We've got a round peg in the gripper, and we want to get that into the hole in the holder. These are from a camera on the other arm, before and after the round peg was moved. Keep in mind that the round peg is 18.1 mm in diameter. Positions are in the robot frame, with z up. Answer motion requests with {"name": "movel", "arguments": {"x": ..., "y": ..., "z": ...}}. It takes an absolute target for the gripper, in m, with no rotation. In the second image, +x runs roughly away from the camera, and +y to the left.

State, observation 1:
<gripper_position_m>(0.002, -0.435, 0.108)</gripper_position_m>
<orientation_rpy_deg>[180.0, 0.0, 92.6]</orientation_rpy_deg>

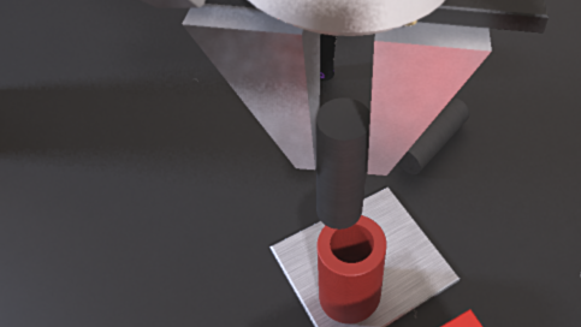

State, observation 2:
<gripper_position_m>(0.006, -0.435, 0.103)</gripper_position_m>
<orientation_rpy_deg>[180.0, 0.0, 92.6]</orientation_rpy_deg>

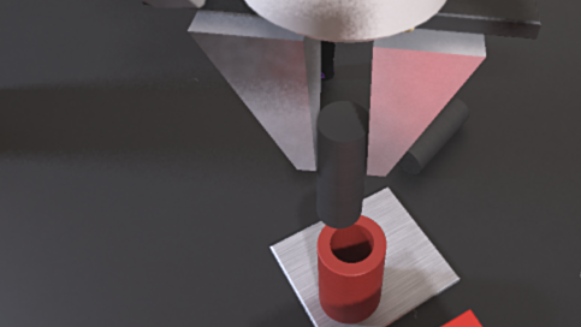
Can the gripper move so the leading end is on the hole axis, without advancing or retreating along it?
{"name": "movel", "arguments": {"x": 0.005, "y": -0.441, "z": 0.103}}
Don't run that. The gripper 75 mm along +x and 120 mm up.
{"name": "movel", "arguments": {"x": 0.081, "y": -0.435, "z": 0.223}}
